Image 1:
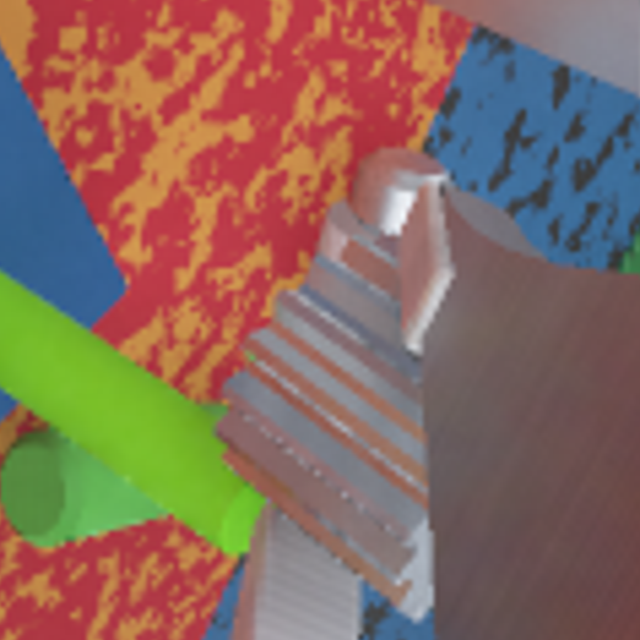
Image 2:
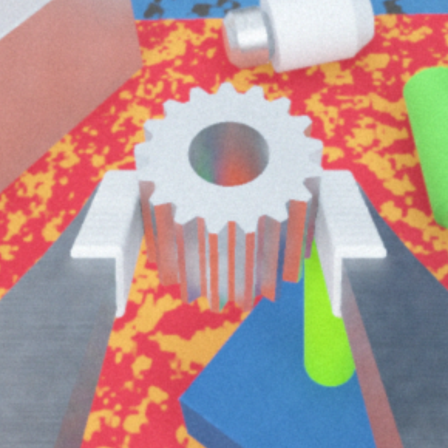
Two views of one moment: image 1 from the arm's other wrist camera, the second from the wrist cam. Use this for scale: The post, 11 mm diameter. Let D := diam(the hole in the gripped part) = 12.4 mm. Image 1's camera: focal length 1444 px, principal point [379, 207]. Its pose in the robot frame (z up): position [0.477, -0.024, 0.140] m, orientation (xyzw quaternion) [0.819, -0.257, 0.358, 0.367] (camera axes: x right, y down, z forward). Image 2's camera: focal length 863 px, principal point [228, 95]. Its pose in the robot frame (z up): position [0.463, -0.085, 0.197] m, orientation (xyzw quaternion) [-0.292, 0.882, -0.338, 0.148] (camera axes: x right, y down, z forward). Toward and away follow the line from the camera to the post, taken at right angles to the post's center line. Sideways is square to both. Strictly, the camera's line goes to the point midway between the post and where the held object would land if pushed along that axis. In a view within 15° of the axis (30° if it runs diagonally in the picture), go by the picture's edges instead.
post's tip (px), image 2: [336, 226]

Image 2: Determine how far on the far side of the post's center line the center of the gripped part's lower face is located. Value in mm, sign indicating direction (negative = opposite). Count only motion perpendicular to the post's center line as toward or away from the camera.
-2.5

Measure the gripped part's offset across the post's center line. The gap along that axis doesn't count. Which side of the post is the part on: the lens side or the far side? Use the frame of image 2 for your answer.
the lens side

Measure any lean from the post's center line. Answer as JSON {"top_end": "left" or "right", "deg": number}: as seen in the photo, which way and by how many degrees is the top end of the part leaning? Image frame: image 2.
{"top_end": "right", "deg": 4}
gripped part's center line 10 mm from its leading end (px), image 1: [392, 410]
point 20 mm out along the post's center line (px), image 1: [405, 615]
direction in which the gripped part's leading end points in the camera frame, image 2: [0.00, 0.66, 0.75]

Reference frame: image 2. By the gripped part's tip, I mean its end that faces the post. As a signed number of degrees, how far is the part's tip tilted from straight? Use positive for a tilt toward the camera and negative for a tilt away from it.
-2°

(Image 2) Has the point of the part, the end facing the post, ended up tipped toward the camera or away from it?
Away from it
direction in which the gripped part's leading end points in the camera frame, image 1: [-0.73, -0.47, 0.49]
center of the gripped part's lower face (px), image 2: [228, 236]

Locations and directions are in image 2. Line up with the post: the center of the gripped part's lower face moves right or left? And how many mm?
18.5 mm right

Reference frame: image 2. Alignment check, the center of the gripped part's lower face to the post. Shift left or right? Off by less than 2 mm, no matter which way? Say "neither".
right
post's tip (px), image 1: [256, 509]
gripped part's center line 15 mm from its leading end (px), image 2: [228, 186]
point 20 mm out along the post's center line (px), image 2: [339, 152]
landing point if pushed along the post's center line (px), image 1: [311, 351]
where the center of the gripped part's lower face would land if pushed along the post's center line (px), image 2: [229, 240]
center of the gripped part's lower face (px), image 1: [319, 356]

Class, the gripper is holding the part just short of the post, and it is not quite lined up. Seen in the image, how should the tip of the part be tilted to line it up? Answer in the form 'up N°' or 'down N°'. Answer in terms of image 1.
down 4°

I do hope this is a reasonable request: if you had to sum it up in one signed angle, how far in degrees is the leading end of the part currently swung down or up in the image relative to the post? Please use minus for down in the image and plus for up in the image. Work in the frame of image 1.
+4°
